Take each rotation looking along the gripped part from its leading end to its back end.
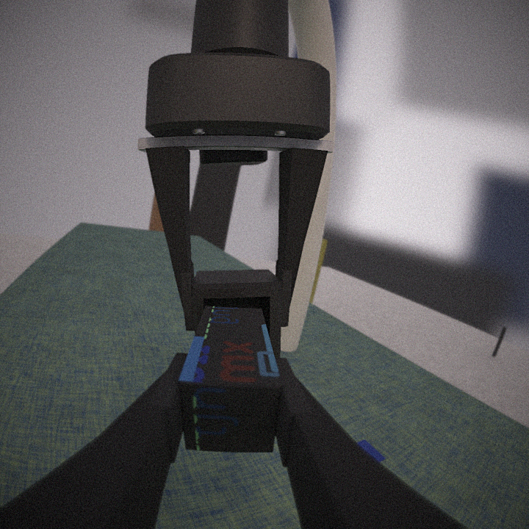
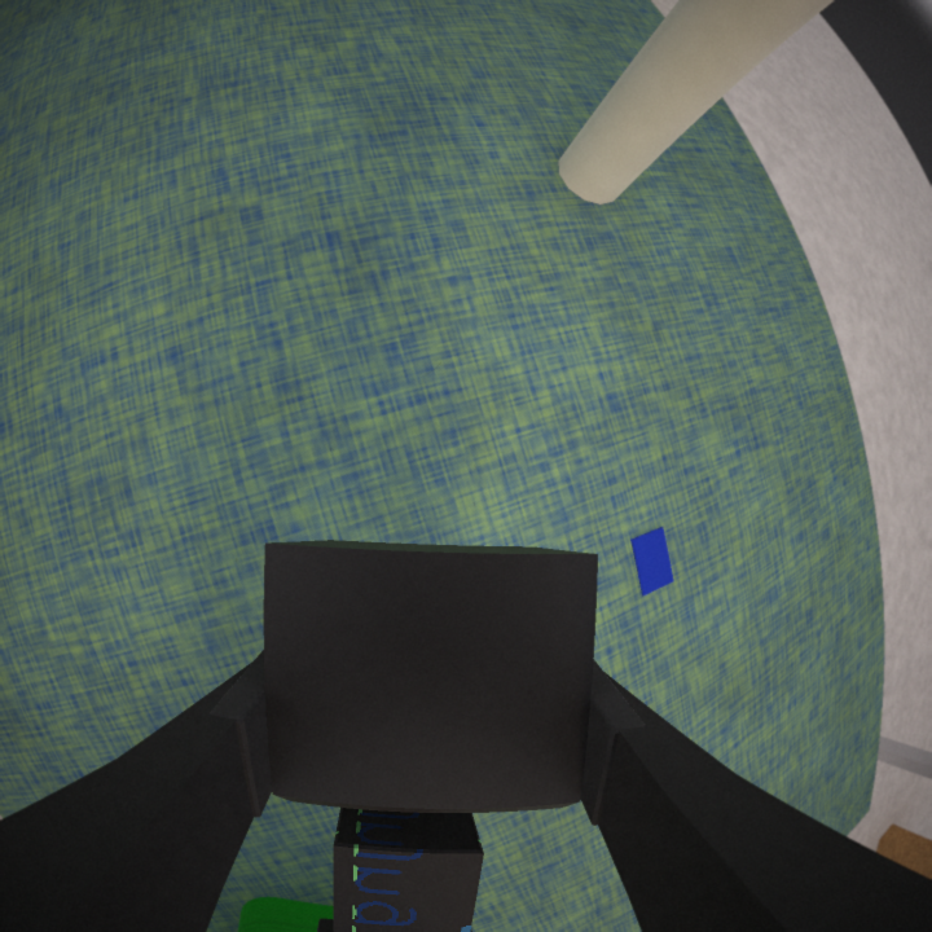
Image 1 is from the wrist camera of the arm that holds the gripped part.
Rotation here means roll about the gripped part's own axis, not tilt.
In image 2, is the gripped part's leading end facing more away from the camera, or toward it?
Toward
